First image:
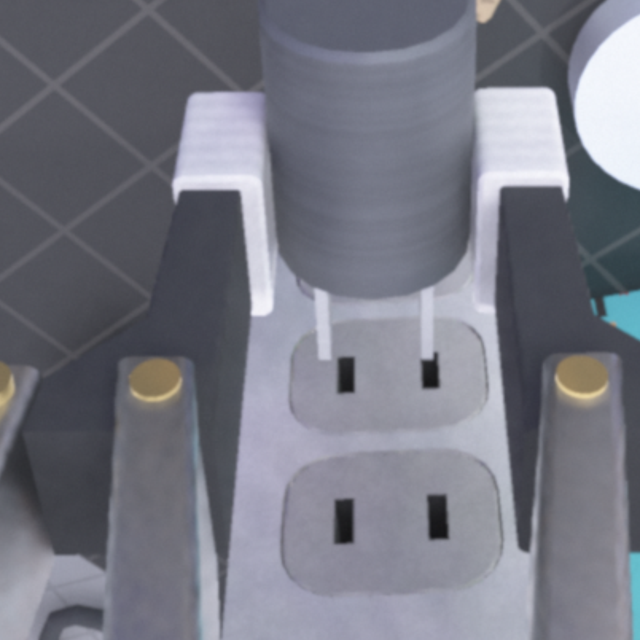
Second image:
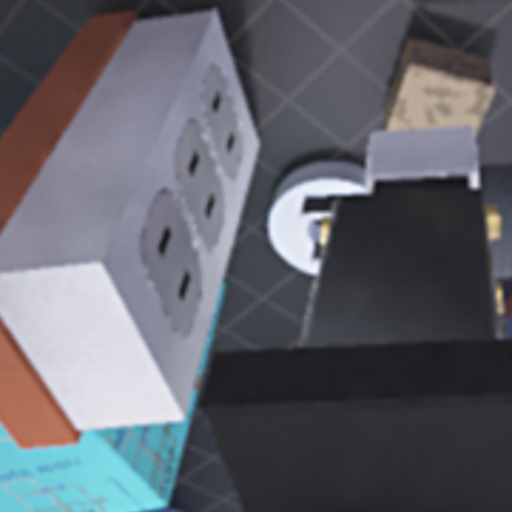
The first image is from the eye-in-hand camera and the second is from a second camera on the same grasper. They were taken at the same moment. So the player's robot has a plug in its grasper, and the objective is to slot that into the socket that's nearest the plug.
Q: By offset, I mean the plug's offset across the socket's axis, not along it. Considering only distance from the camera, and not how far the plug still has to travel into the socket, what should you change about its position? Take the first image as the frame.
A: Move it closer to the camera

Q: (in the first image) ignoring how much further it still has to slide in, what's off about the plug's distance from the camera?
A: it's too far

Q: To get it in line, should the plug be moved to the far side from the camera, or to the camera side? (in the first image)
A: To the camera side, 6 mm.

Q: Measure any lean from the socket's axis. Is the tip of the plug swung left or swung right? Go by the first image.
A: It's swung left.
